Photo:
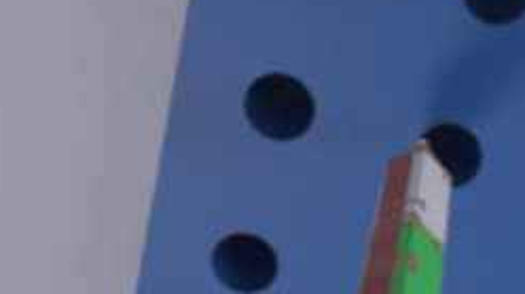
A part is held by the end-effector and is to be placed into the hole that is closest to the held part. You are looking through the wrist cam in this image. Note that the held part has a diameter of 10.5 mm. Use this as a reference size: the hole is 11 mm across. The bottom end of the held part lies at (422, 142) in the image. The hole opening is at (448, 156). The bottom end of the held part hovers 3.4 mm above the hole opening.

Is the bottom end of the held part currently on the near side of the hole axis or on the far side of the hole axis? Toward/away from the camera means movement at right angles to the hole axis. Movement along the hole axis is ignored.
near side

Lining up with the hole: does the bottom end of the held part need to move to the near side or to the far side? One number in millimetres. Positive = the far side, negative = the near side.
3

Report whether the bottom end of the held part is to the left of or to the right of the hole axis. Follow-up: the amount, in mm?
4 mm left

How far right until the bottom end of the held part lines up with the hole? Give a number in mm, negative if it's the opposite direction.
4

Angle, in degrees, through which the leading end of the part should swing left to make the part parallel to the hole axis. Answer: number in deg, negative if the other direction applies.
2

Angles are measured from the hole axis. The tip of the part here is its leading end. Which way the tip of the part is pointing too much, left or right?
It points too much to the right.

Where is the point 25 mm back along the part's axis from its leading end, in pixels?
(413, 195)

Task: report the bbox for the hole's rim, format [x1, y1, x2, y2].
[414, 123, 482, 188]

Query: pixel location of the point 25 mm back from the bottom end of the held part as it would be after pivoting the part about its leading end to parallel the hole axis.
(420, 195)

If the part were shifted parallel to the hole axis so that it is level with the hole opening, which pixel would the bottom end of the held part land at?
(422, 136)

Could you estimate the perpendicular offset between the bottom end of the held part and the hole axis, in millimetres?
5
